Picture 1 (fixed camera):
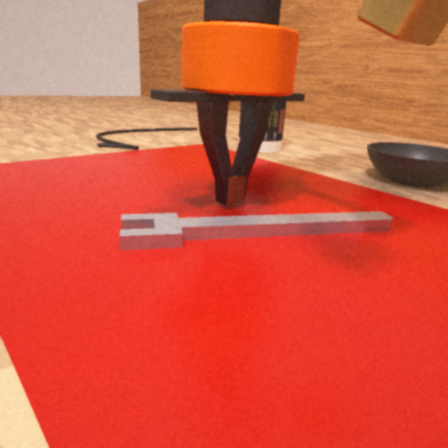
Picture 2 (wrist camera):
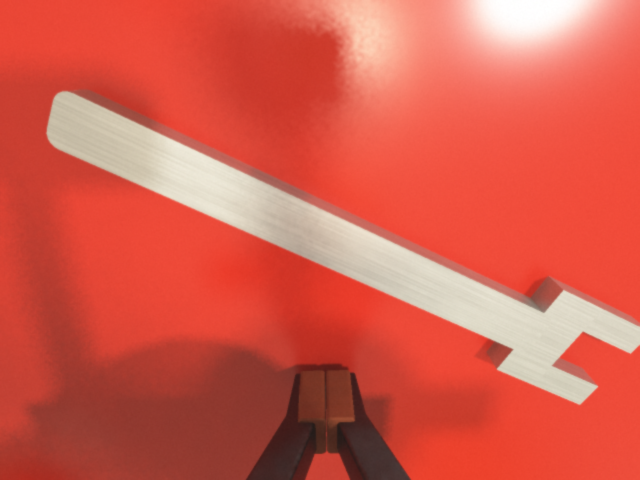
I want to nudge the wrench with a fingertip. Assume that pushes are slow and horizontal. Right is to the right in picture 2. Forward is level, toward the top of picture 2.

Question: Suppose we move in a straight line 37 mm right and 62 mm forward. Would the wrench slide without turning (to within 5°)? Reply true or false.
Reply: false
